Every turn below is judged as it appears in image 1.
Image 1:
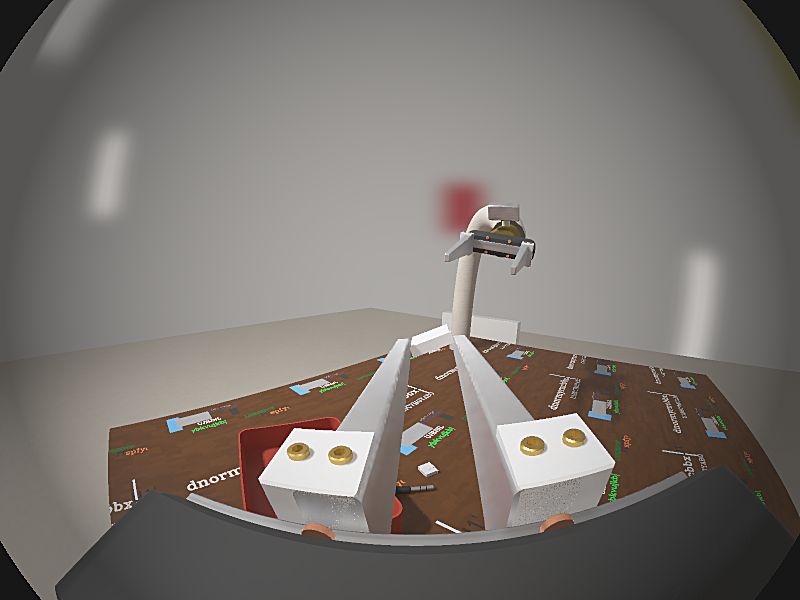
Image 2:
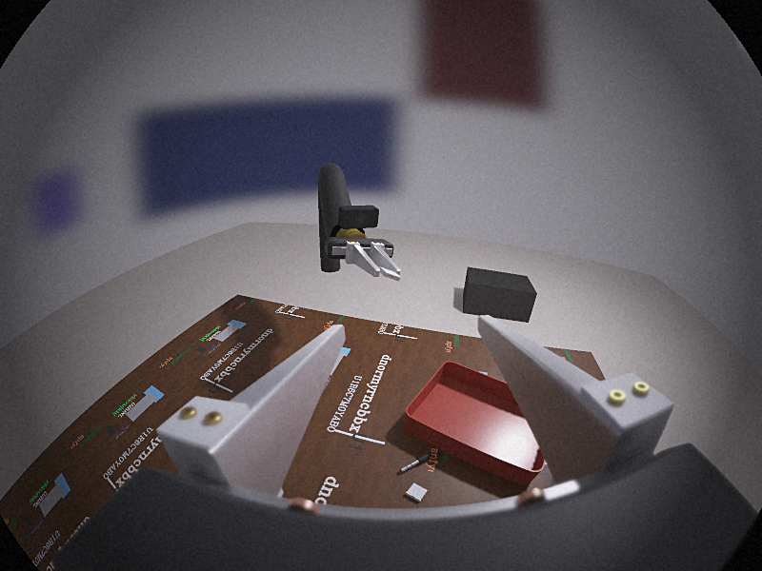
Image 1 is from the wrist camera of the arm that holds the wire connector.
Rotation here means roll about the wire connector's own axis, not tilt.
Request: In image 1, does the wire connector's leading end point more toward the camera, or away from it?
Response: away

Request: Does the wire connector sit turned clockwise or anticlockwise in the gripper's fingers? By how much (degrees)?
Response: anticlockwise, 18 deg
